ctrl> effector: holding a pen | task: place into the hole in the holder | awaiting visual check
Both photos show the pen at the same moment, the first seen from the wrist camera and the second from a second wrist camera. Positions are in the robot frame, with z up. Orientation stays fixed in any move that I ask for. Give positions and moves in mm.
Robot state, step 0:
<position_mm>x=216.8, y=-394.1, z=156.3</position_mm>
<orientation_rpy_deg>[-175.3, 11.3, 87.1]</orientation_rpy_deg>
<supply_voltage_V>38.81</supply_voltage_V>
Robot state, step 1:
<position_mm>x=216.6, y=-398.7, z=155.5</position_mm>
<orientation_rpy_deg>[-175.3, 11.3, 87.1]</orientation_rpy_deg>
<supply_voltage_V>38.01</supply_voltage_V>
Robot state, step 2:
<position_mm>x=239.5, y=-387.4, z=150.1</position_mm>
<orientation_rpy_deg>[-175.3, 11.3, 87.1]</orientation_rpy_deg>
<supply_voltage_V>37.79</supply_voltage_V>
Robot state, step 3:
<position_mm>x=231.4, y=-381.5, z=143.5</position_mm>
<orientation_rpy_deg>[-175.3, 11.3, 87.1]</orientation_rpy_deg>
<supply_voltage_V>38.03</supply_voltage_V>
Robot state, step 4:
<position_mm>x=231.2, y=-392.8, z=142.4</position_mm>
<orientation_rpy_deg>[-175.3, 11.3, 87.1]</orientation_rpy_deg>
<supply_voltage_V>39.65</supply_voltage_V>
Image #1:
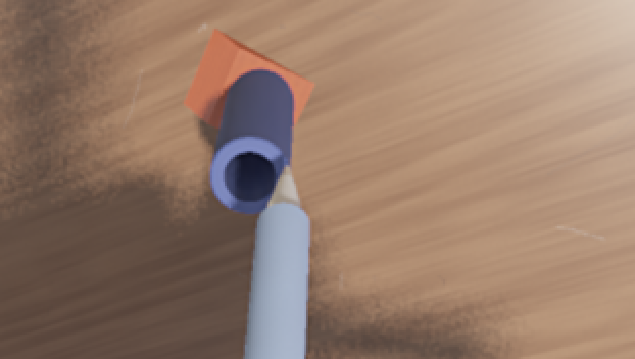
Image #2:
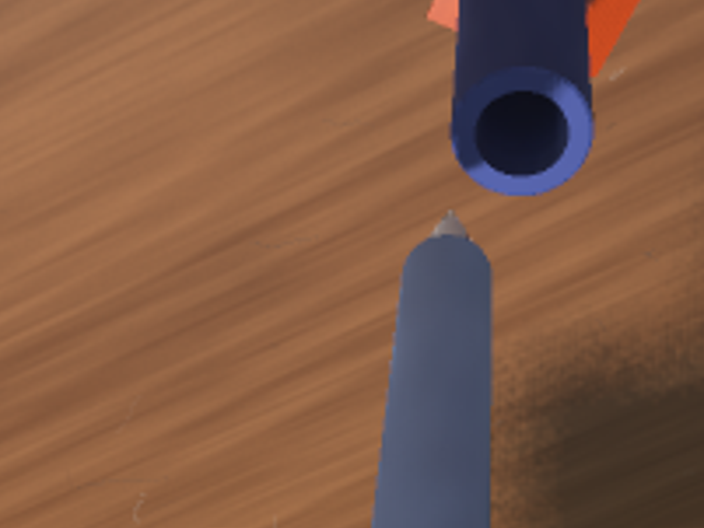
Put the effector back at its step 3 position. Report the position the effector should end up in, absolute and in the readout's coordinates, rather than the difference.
x=231.4, y=-381.5, z=143.5
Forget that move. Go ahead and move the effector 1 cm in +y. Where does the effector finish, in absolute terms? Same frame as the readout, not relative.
x=231.2, y=-382.8, z=142.4
